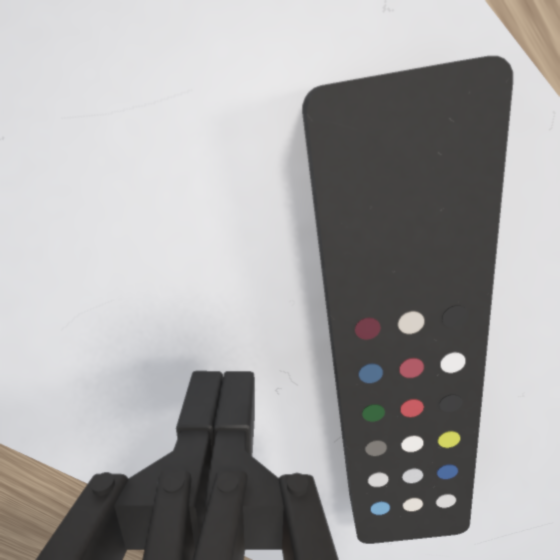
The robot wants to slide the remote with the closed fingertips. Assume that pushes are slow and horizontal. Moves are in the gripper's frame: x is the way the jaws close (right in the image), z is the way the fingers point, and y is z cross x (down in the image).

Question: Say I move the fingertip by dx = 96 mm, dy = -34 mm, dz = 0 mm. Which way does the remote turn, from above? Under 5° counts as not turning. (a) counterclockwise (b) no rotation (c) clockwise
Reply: c

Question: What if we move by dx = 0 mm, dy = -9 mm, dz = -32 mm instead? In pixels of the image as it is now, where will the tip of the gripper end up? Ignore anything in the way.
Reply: (206, 461)

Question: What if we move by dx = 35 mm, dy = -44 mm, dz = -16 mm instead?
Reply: (360, 296)

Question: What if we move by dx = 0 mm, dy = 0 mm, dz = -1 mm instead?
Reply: (224, 394)

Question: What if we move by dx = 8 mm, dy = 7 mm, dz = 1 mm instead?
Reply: (251, 408)
